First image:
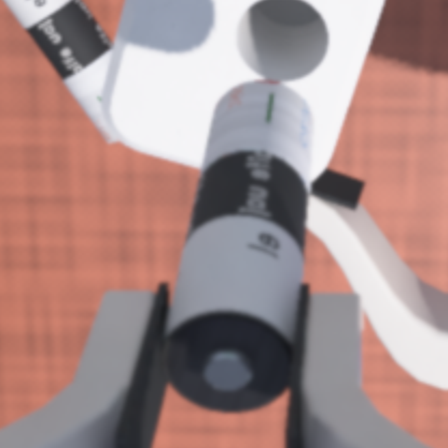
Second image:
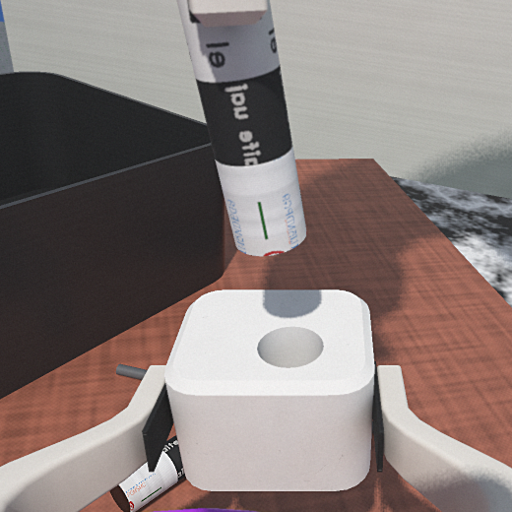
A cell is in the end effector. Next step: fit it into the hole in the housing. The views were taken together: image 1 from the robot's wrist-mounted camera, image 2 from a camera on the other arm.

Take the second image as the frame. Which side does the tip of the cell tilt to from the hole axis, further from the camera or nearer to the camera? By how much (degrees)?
Further, 1°
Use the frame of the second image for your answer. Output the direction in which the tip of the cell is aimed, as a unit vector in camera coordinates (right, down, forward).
[0.11, 0.82, 0.56]
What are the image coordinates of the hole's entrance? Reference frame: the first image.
[282, 38]
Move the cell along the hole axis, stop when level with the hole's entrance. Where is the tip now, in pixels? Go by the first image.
[276, 53]
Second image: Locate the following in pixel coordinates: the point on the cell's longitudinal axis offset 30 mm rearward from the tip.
[240, 86]
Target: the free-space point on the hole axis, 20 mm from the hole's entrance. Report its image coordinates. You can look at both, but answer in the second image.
[286, 269]
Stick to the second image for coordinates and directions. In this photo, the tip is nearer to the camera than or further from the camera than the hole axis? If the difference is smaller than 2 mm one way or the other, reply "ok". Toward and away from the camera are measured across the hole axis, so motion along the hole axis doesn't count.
ok
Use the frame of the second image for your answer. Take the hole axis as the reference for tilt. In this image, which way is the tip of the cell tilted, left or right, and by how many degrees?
Right, 7 degrees
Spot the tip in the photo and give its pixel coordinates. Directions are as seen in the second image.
[271, 238]
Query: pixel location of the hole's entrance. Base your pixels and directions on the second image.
[290, 346]
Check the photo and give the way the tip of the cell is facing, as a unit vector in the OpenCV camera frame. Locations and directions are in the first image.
[0.01, -0.49, 0.87]
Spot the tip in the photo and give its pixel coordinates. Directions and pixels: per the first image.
[263, 122]
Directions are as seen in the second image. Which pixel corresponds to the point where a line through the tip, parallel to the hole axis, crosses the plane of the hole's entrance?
[278, 345]
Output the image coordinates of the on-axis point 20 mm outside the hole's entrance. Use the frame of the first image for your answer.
[273, 86]
